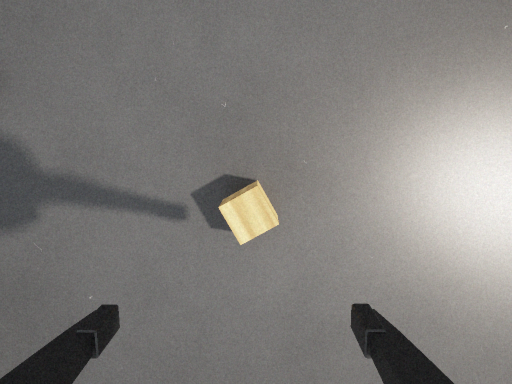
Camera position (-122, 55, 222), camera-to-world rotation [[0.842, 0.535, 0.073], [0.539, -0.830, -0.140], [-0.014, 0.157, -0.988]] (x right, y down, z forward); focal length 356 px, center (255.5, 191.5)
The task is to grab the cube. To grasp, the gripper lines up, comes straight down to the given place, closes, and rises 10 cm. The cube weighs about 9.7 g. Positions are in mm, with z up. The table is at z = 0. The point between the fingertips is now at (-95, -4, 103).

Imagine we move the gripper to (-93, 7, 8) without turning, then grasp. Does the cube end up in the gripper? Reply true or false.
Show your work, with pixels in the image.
Open fingertips: (190, 227) and (324, 226)
Their height above the table: 8 mm
Way in: clear.
The fingers overlap it by 17 mm from their tips.
They meet a corner or a slope.
That's too steep for friction to hold.
Answer: false
